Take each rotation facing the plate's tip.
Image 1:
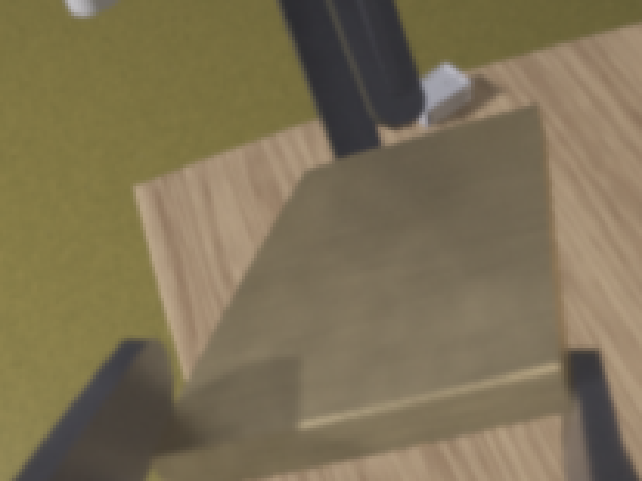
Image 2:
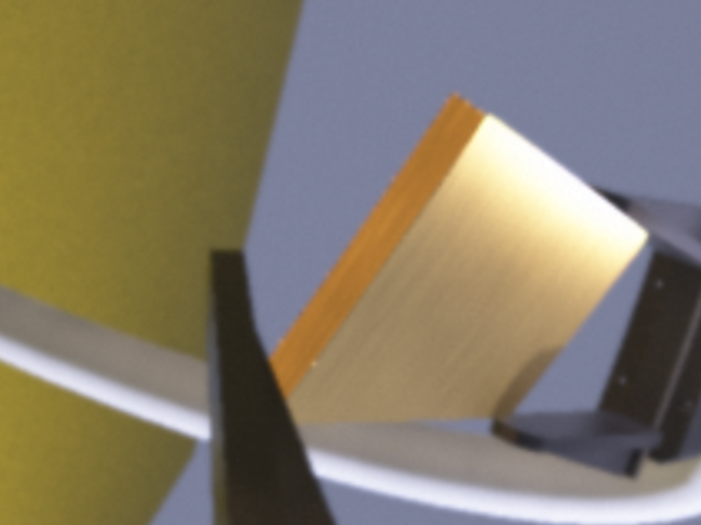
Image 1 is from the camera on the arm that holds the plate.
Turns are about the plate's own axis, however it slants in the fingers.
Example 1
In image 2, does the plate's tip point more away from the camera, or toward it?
toward
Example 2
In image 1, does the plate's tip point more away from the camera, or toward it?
away
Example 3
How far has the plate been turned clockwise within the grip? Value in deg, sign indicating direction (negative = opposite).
18
